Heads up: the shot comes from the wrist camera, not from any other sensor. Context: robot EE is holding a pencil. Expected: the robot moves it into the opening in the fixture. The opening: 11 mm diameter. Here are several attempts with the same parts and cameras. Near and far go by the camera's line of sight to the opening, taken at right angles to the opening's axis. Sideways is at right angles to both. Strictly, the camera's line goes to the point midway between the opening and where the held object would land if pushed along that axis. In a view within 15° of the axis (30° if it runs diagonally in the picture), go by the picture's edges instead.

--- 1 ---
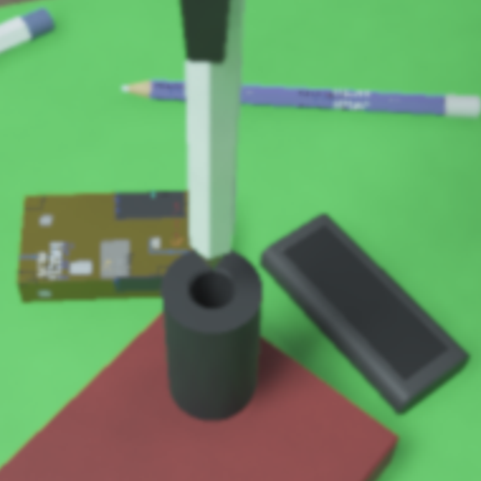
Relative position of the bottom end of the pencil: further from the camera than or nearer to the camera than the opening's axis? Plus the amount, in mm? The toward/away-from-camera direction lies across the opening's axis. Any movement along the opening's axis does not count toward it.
0.0 mm
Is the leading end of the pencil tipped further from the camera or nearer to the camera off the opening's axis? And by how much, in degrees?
6° further
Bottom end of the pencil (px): [212, 267]
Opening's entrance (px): [212, 288]
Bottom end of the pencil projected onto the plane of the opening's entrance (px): [212, 288]
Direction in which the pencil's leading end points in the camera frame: [-0.02, 0.52, 0.85]

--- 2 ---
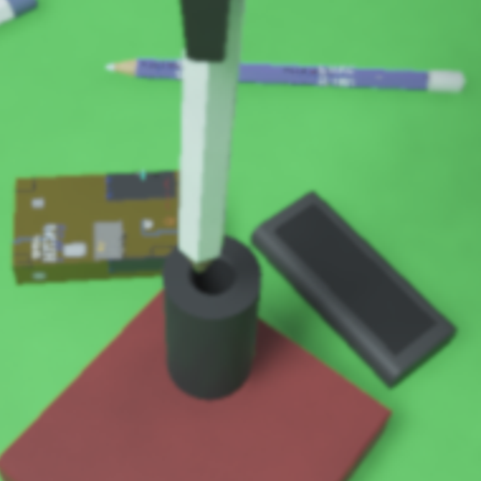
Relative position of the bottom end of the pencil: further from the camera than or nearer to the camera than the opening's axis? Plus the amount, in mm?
6.3 mm nearer
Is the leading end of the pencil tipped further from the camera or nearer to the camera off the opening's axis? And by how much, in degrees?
3° further
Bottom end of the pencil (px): [199, 271]
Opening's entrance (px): [212, 274]
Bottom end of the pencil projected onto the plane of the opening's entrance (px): [199, 296]
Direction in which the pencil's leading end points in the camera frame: [-0.05, 0.53, 0.84]

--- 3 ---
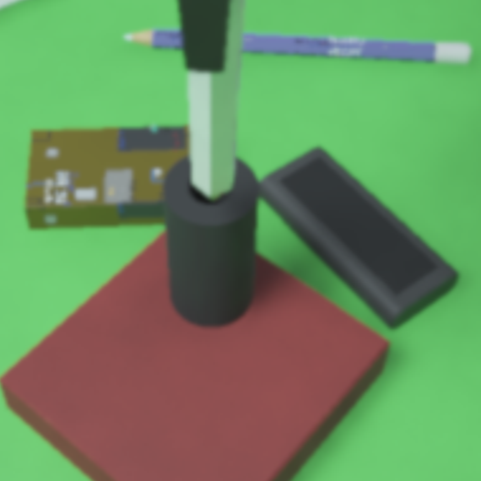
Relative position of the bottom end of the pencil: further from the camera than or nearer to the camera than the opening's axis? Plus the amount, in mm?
9.7 mm nearer
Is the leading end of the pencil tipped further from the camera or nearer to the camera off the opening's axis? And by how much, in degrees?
18° further
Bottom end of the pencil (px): [213, 197]
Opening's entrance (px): [211, 186]
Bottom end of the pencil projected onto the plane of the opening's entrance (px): [213, 216]
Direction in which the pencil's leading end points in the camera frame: [-0.02, 0.35, 0.94]

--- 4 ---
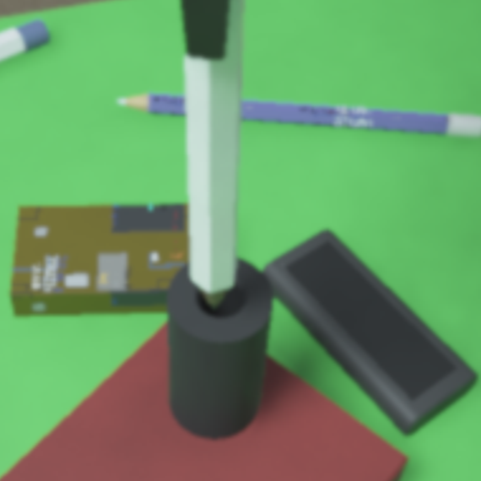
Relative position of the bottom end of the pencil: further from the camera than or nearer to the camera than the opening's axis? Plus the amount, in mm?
3.9 mm nearer
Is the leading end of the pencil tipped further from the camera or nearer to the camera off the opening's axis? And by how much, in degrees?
2° further
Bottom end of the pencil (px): [214, 306]
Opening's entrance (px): [220, 296]
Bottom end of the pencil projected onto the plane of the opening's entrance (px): [214, 310]
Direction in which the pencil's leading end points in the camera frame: [-0.01, 0.61, 0.79]

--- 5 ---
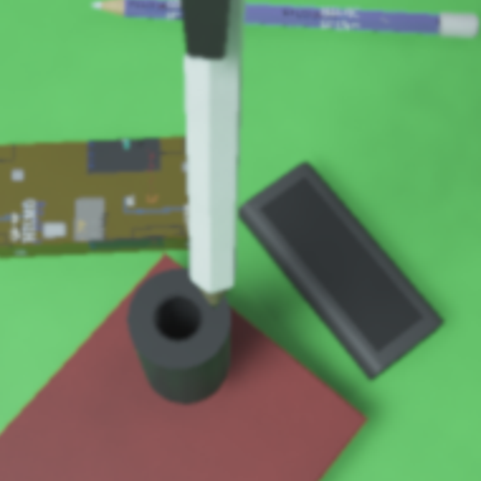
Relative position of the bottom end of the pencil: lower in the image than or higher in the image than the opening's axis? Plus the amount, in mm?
0.6 mm lower
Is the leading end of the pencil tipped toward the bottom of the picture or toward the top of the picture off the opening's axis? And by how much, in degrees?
16° down
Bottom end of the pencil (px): [214, 306]
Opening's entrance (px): [178, 317]
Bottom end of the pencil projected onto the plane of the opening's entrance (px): [214, 319]
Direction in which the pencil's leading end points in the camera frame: [-0.01, 0.61, 0.79]

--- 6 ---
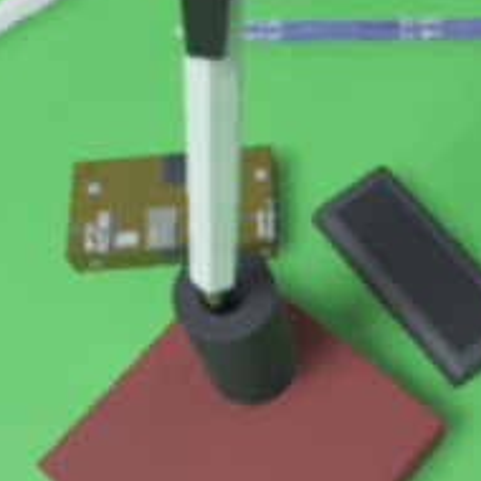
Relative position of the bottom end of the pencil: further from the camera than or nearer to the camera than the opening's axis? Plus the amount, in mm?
3.2 mm nearer
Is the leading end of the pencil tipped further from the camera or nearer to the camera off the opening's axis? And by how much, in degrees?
4° nearer
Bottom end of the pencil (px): [214, 306]
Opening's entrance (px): [223, 291]
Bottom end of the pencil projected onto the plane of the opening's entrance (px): [215, 309]
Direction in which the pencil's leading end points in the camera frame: [-0.01, 0.61, 0.79]

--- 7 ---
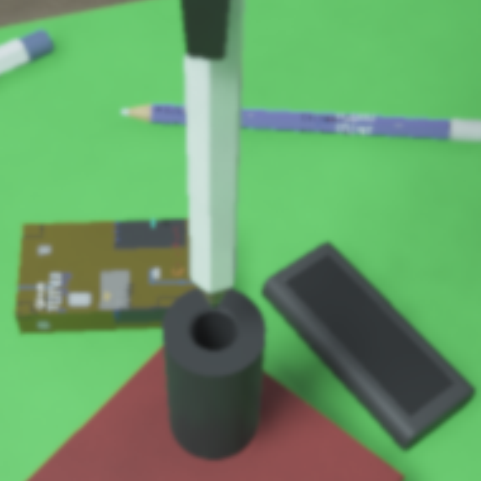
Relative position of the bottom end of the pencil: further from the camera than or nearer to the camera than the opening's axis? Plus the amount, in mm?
0.0 mm
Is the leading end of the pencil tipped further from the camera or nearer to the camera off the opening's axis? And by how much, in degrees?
0°
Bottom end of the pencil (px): [214, 306]
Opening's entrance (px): [214, 329]
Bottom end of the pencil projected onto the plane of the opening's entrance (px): [214, 329]
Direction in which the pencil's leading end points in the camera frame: [-0.01, 0.61, 0.79]

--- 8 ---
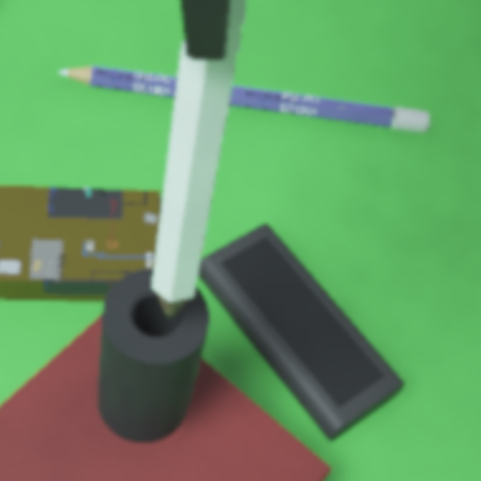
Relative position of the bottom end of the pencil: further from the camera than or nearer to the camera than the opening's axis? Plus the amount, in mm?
1.9 mm nearer
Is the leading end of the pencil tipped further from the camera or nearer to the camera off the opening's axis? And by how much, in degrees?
4° nearer
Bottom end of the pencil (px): [169, 317]
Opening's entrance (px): [156, 314]
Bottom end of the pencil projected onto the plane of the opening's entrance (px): [168, 323]
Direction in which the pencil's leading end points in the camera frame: [-0.13, 0.63, 0.77]
